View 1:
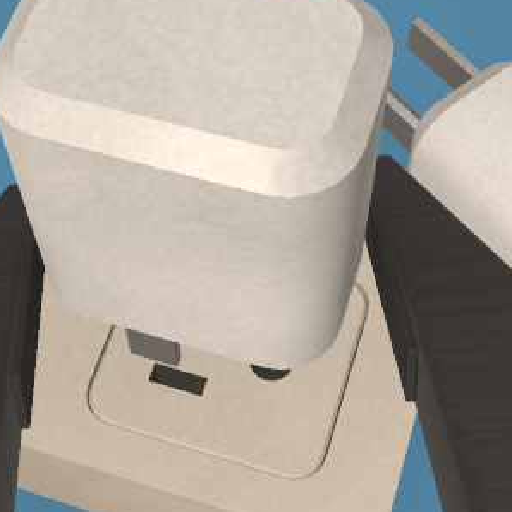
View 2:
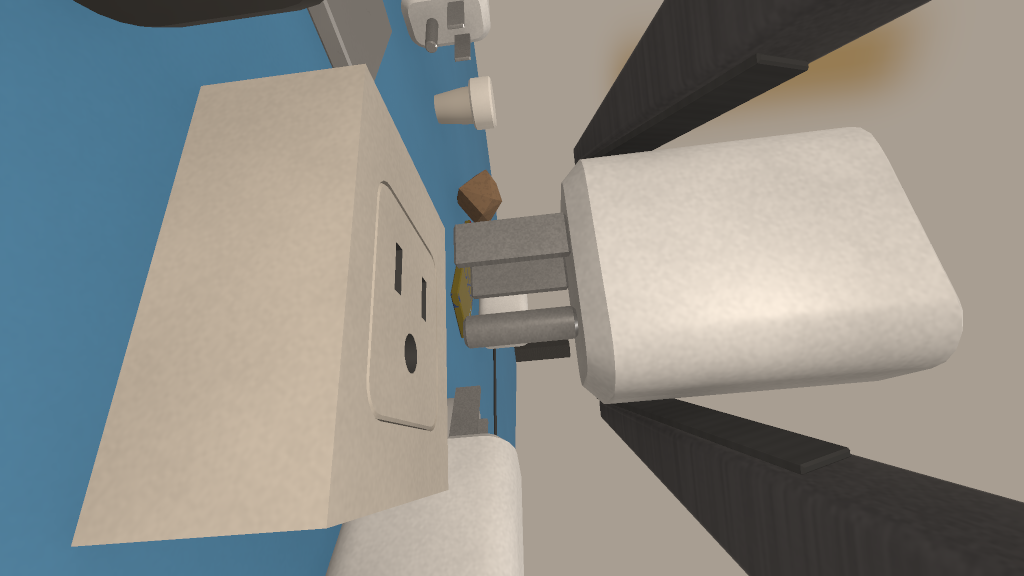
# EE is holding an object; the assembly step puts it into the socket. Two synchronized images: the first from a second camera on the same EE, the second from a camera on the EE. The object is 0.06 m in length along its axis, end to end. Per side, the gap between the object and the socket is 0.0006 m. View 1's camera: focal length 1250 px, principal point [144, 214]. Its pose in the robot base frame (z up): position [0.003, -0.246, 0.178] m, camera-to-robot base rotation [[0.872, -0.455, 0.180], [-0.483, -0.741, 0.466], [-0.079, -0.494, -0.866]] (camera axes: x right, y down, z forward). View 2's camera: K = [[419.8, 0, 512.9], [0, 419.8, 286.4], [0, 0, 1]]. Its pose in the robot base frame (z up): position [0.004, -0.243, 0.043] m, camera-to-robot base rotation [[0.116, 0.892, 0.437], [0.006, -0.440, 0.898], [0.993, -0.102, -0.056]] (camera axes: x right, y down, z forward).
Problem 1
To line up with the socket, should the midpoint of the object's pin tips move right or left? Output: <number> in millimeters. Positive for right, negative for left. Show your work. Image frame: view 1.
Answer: Tip at [210, 323], socket at [229, 348]
Gap along the axis ≈ 8.4 mm
Pushed straight in, it lands at [212, 349]
Its miss has a component of 17.2 px left
Scale that way ≈ 7.46 px/mm
Offset = 17.2 / 7.46 = 2.3 mm
Answer: 2.3
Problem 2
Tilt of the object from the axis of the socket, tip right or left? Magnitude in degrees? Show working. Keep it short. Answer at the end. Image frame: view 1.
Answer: Tip at [210, 323]
50 mm back along its center line: [192, 103]
If it were straight, that would be at [192, 101]
The difference has a component of 0.5 px left
At about 10.68 px/mm, that's 0.5 / 10.68 = 0.0 mm
Its back end leans asin(0.0 / 50) = 0° that way
Answer: 0°
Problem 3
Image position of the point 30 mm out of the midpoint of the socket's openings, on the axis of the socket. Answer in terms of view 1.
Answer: [224, 242]
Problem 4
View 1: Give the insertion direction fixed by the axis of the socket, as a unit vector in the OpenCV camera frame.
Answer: [0.08, 0.49, 0.87]
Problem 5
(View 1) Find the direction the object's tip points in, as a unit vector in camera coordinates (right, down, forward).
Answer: [0.08, 0.49, 0.87]
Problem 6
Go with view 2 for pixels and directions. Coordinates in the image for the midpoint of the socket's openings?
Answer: [411, 315]
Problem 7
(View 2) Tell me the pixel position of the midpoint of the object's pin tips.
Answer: [464, 295]
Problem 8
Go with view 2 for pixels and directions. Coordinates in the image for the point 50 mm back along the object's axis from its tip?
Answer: [803, 260]
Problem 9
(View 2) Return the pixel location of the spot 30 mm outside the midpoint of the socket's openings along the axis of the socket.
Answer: [608, 296]
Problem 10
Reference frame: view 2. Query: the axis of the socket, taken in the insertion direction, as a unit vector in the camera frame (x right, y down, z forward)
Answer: [-0.99, 0.10, 0.06]
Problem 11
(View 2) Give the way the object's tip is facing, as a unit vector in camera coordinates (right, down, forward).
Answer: [-0.99, 0.10, 0.06]
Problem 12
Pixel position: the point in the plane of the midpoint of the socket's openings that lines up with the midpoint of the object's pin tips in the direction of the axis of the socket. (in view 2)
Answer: [410, 301]
